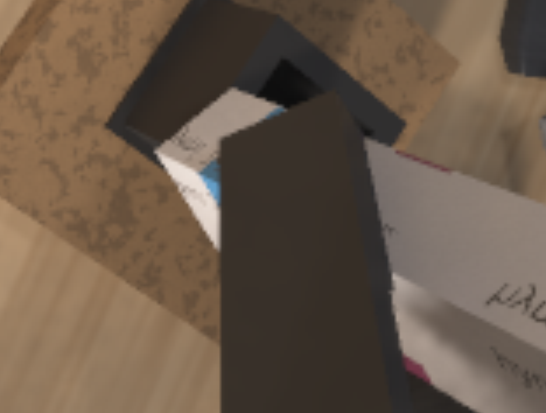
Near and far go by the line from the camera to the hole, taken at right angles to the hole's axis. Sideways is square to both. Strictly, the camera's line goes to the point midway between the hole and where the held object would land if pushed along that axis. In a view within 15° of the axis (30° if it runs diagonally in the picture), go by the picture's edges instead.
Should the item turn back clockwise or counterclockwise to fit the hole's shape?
counterclockwise
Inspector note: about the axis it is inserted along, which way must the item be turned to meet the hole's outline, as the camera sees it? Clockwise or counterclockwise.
counterclockwise
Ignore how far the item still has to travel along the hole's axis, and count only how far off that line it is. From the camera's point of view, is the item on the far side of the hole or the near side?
The near side
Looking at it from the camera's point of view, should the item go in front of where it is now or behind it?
behind
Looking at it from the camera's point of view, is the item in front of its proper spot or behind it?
front
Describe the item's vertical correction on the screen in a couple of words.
Move it up
